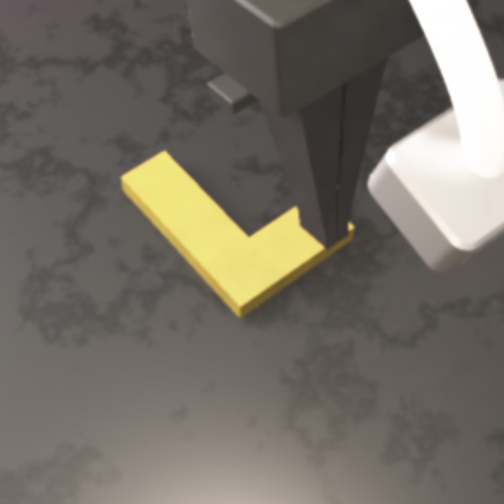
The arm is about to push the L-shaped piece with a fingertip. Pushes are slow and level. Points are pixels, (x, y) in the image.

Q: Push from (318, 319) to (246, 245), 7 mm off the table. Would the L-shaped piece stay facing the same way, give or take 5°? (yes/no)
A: yes
